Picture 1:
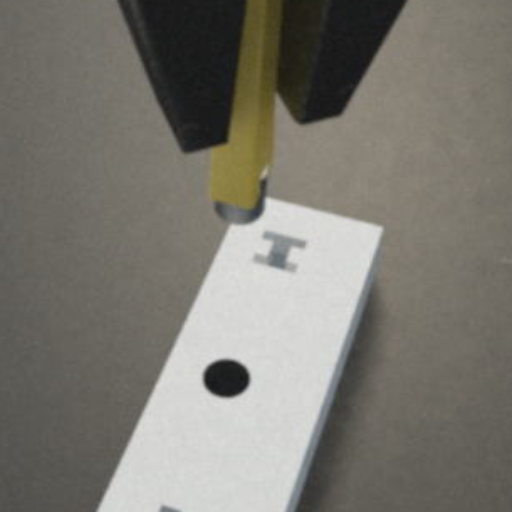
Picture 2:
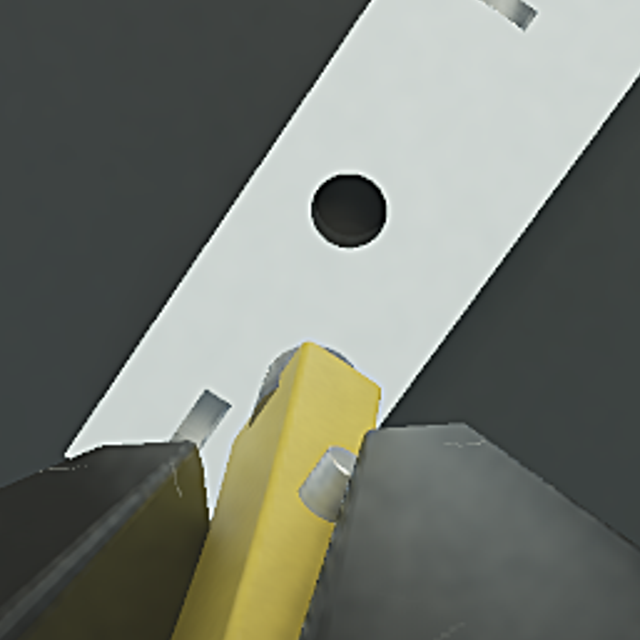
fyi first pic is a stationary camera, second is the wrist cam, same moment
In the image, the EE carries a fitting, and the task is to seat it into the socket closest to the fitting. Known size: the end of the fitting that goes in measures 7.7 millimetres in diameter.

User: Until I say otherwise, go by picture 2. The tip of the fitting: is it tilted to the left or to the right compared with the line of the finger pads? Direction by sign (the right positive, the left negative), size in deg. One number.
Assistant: -1
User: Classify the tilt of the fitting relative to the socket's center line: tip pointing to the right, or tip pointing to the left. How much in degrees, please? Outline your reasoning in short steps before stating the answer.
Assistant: Tip at [313, 389]
30 mm back along its center line: [268, 589]
If it were straight, that would be at [261, 590]
The difference has a component of 7.2 px to the right
At about 18.81 px/mm, that's 7.2 / 18.81 = 0.4 mm
Its back end leans asin(0.4 / 30) = 1° that way, so its tip points to the left
Answer: left, 1 degree
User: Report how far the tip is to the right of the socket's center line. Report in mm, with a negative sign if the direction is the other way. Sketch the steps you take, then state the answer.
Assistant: Tip at [313, 389], socket at [349, 210]
Gap along the axis ≈ 47.4 mm
Pushed straight in, it lands at [350, 241]
Its miss has a component of 1.6 px to the right
Scale that way ≈ 8.77 px/mm
Offset = 1.6 / 8.77 = 0.2 mm
Answer: 0.2
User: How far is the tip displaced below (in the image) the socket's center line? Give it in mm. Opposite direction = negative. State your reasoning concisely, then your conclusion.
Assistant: Tip at [313, 389], socket at [349, 210]
Gap along the axis ≈ 47.4 mm
Pushed straight in, it lands at [350, 241]
Its miss has a component of 30.6 px toward the bottom of the picture
Scale that way ≈ 8.59 px/mm
Offset = 30.6 / 8.59 = 3.6 mm
Answer: 3.6
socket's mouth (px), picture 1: [226, 378]
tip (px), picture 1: [239, 208]
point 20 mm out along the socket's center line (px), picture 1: [228, 307]
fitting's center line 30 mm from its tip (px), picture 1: [248, 49]
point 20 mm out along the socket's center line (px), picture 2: [336, 254]
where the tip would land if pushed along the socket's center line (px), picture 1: [232, 394]
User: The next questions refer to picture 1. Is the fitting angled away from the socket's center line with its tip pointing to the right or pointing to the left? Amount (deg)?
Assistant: left, 1 degree
